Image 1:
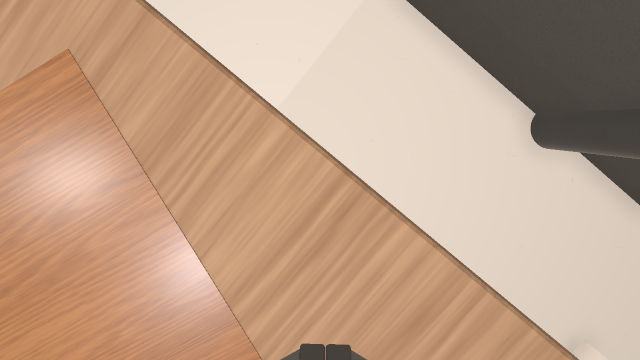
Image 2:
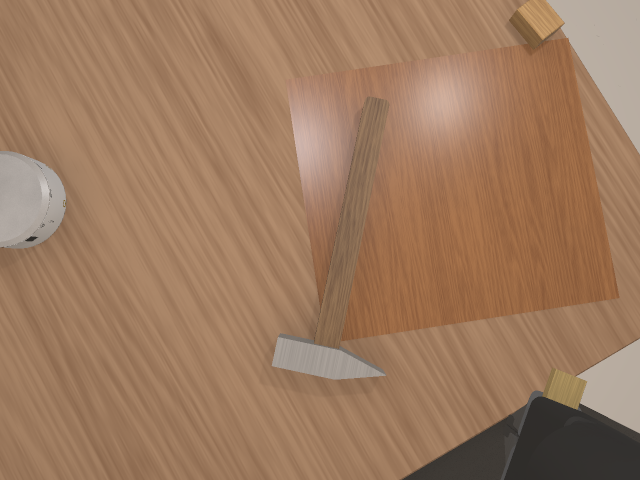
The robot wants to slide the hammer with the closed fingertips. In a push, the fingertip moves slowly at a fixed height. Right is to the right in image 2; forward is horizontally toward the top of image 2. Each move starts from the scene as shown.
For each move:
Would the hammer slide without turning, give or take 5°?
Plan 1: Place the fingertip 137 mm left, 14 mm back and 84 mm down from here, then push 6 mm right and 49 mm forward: Yes.
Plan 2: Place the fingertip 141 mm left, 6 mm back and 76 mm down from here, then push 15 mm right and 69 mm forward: Yes.
